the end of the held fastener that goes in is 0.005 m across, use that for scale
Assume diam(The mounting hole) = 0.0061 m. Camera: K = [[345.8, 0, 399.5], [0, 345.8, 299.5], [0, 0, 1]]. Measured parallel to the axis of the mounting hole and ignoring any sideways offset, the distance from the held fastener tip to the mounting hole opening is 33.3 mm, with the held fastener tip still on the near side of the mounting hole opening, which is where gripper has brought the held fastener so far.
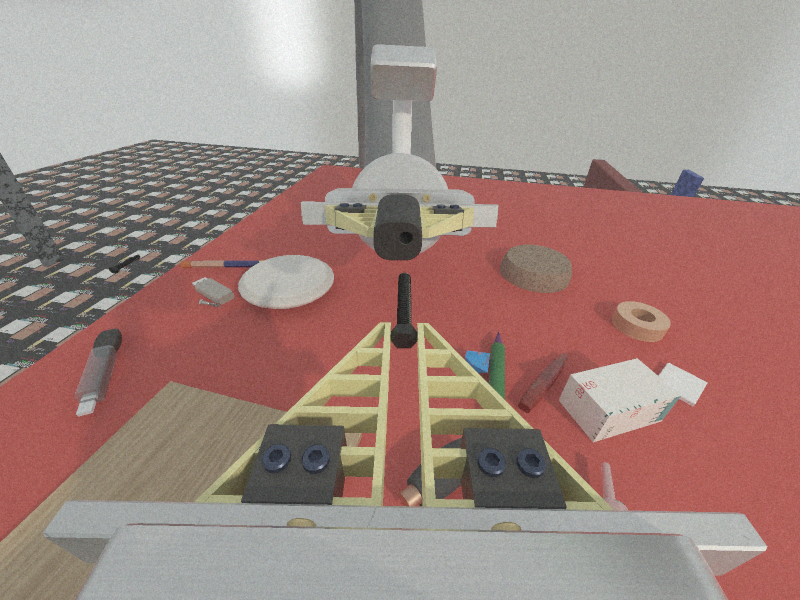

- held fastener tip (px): (404, 277)
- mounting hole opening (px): (406, 238)
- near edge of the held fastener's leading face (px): (404, 272)
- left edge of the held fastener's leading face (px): (398, 277)
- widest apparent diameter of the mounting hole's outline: 13 px
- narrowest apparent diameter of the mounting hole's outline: 12 px
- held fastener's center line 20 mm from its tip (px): (404, 312)
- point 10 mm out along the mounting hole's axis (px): (406, 248)
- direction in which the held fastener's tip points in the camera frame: [0.02, -0.65, 0.76]
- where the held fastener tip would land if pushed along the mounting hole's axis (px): (404, 238)

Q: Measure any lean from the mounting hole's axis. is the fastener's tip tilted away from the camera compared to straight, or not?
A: no

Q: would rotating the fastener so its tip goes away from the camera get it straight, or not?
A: yes

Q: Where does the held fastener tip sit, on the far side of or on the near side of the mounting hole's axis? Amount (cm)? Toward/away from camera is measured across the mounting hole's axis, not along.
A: 0.0 cm
